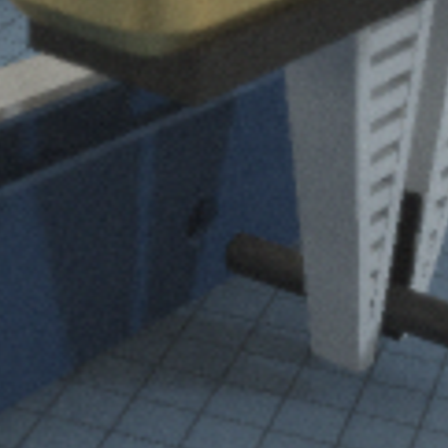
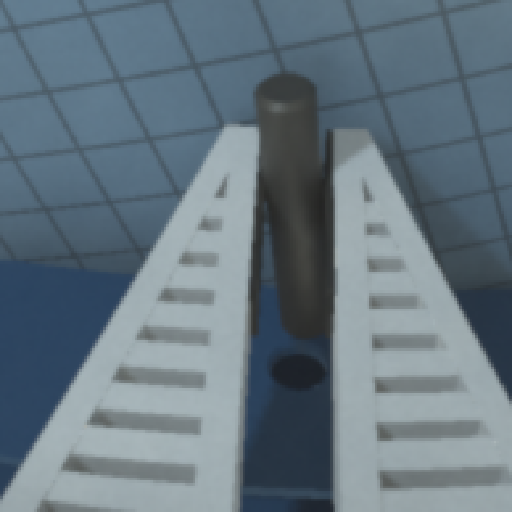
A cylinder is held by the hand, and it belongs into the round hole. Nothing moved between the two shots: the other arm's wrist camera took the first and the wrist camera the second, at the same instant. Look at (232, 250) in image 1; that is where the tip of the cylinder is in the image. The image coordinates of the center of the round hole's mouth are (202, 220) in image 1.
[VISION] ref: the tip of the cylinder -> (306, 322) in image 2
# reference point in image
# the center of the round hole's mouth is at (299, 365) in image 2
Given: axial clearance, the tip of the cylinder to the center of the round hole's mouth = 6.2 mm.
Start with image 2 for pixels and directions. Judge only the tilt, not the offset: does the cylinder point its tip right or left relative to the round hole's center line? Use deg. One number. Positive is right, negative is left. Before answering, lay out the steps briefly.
Tip at (306, 322)
30 mm back along its center line: (290, 145)
If it were straight, that would be at (309, 145)
The difference has a component of 19.8 px left
At about 9.98 px/mm, that's 19.8 / 9.98 = 2.0 mm
Its tail end leans asin(2.0 / 30) = 4° that way, so its tip points right
Final answer: 4
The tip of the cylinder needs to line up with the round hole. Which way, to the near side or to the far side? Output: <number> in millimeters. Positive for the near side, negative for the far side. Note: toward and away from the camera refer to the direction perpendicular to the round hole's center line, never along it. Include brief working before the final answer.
Image 2: tip at (306, 322), round hole at (299, 365)
Image 1: tip at (232, 250), round hole at (202, 220)
Let g be the gap along the axis, d the offset away from image 2's camera, and s the offset to the right in image 2
s ≈ 0.8 mm
In image 2 it looks 5.5 mm out along the axis: 0.57 g + 0.82 d = 5.5
In image 1 it looks 5.6 mm out along the axis: 0.87 g + 0.25 d - 0.42 s = 5.6
Solving: g = 6.1 mm, d = 2.5 mm
Final answer: 2.5
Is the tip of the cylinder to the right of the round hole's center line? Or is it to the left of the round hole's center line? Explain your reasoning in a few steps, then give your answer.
Tip at (306, 322), round hole at (299, 365)
Gap along the axis ≈ 6.2 mm
Pushed straight in, it lands at (305, 350)
Its miss has a component of 6.8 px right
Scale that way ≈ 8.21 px/mm
Offset = 6.8 / 8.21 = 0.8 mm
Final answer: Right
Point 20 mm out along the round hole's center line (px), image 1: (318, 265)
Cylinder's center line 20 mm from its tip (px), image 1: (355, 293)
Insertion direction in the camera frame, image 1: [-0.83, -0.32, 0.46]
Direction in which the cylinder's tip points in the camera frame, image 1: [-0.86, -0.30, 0.41]
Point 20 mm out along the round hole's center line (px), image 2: (300, 265)
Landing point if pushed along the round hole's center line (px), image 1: (198, 237)
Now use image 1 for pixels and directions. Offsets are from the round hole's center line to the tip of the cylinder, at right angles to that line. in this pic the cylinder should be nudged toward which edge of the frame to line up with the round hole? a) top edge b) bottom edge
a
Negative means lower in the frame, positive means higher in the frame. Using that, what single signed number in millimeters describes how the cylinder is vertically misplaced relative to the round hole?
-2.5 mm
